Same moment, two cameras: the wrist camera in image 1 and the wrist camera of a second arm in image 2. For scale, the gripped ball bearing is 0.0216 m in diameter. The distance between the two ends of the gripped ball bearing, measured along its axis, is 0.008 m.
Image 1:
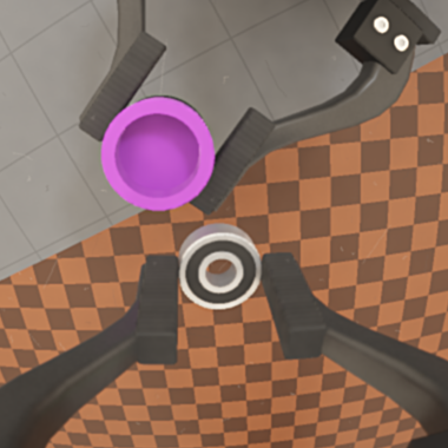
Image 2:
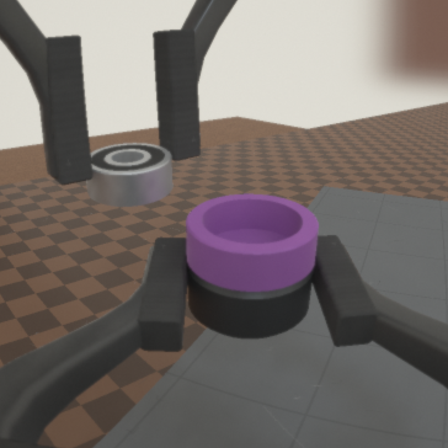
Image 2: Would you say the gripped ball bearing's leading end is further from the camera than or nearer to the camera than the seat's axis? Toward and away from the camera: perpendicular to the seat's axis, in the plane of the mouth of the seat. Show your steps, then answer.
Leading end at (130, 187), seat at (252, 219)
Gap along the axis ≈ 1.8 mm
Pushed straight in, it lands at (130, 193)
Its miss has a component of 27.7 px further from the camera
Scale that way ≈ 1.75 px/mm
Offset = 27.7 / 1.75 = 15.8 mm
Answer: Further

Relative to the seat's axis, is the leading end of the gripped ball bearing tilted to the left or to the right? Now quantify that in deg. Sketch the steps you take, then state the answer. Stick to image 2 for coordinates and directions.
Leading end at (130, 187)
10 mm back along its center line: (127, 150)
If it were straight, that would be at (127, 149)
The difference has a component of 0.4 px to the left
At about 4.04 px/mm, that's 0.4 / 4.04 = 0.1 mm
Its rear end leans asin(0.1 / 10) = 1° that way, so its leading end points to the right
Answer: Right, 1°

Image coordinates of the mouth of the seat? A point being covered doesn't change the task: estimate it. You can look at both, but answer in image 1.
(157, 156)

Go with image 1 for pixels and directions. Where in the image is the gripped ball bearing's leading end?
(217, 260)

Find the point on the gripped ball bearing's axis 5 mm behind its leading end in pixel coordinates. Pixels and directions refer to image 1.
(219, 268)

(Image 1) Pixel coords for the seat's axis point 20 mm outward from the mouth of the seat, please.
(152, 174)

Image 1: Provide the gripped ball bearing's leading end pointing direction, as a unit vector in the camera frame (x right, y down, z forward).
[-0.02, -0.18, 0.98]

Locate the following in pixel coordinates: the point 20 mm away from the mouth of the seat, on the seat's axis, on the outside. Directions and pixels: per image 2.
(255, 132)

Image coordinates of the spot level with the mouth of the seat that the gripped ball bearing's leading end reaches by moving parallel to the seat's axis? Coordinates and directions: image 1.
(217, 258)

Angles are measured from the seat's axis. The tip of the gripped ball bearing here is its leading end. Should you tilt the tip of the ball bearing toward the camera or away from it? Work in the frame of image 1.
toward
